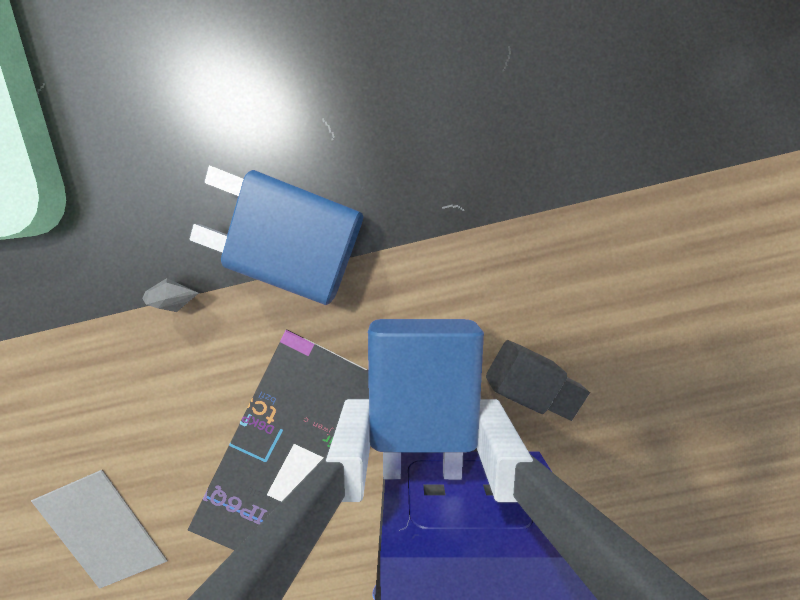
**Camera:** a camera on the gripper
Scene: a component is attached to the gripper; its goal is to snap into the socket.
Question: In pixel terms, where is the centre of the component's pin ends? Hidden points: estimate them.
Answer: (422, 476)

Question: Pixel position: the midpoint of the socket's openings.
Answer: (464, 490)

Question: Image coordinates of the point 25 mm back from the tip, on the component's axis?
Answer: (423, 414)

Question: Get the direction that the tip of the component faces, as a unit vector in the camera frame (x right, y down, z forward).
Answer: [0.00, 0.98, 0.20]

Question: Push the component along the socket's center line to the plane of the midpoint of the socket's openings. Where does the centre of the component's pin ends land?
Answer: (421, 485)

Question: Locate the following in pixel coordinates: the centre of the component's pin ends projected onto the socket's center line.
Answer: (465, 481)

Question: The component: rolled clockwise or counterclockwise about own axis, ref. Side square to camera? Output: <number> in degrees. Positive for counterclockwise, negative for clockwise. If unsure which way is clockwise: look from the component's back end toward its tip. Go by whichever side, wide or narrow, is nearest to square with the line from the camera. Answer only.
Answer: +4.3
